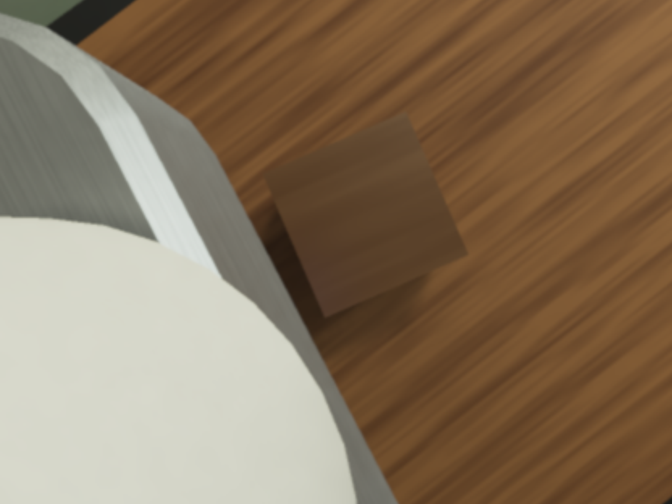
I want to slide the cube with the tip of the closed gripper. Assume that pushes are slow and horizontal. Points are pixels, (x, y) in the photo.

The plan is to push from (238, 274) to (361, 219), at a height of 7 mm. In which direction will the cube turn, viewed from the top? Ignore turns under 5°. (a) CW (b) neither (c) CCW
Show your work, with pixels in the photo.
In the photo, it goes mostly right.
The center of mass is at (365, 216).
The push's line passes through the center of mass.
Pushing right, through the center of mass, slides it with almost no turn.
Answer: b
